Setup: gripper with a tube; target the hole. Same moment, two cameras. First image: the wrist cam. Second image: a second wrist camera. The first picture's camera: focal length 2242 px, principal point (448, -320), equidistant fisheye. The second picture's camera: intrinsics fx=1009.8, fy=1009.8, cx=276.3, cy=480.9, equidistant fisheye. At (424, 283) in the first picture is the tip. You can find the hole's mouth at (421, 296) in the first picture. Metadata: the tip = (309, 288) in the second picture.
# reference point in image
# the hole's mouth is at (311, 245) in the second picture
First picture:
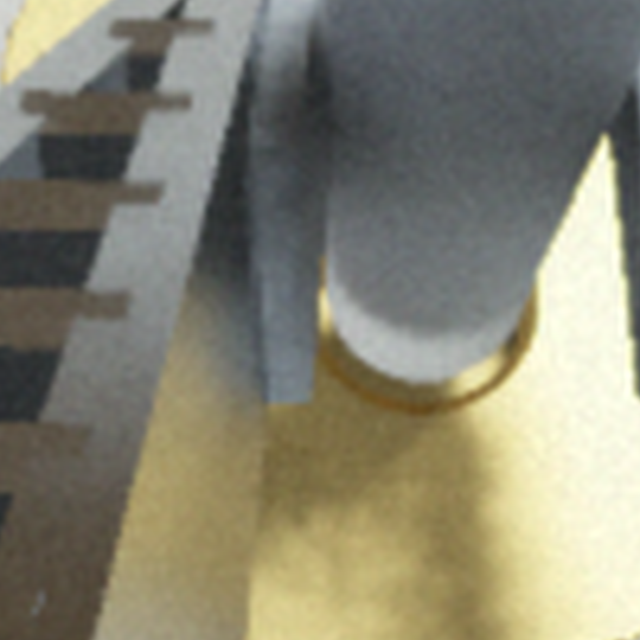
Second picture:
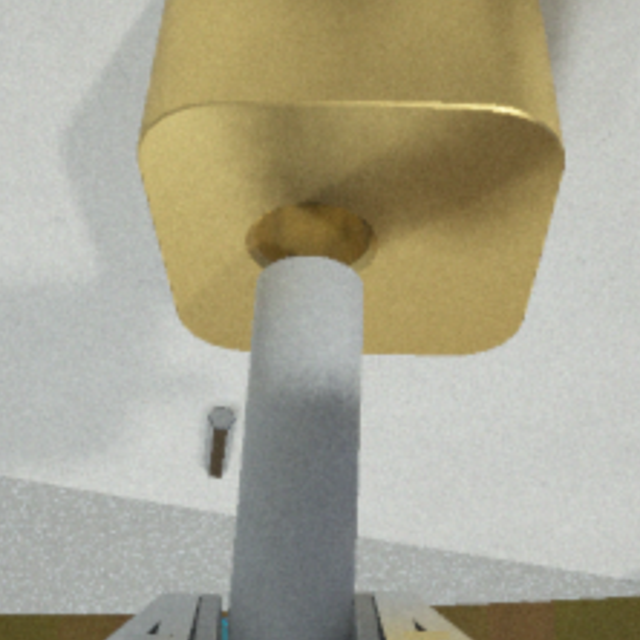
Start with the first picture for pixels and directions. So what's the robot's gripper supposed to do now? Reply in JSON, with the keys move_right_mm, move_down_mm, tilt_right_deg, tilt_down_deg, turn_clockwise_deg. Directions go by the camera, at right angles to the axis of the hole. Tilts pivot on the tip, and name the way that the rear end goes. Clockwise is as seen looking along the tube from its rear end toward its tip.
{"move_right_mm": 0.0, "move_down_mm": -0.5, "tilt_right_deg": -1, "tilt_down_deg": 0, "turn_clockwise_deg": 0}
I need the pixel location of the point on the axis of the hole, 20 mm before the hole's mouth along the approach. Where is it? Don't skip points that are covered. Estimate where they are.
(431, 237)
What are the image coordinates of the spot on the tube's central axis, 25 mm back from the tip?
(443, 203)
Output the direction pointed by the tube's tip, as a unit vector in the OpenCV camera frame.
[-0.05, 0.44, 0.89]
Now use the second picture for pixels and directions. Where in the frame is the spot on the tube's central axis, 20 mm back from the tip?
(302, 427)
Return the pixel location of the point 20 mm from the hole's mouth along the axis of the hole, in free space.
(306, 376)
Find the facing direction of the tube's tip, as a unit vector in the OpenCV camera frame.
[0.06, -0.91, 0.40]
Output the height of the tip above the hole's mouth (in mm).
7.3
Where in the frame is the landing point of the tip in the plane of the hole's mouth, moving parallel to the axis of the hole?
(311, 242)
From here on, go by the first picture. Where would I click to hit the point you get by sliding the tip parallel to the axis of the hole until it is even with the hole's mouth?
(421, 303)
